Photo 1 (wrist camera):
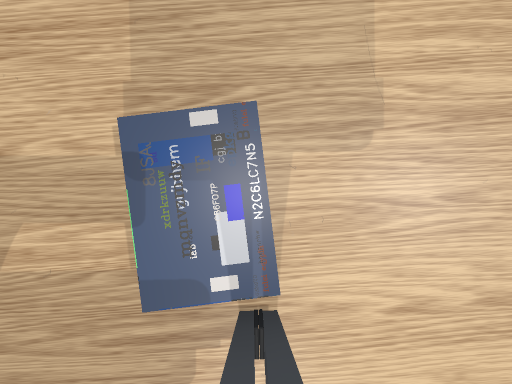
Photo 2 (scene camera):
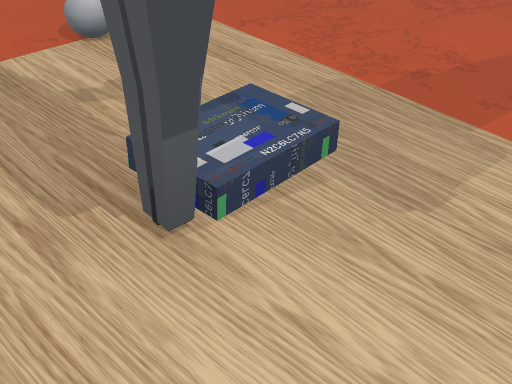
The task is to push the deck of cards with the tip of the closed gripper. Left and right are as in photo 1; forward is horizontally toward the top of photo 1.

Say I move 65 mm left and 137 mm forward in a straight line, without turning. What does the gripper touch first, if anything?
The deck of cards
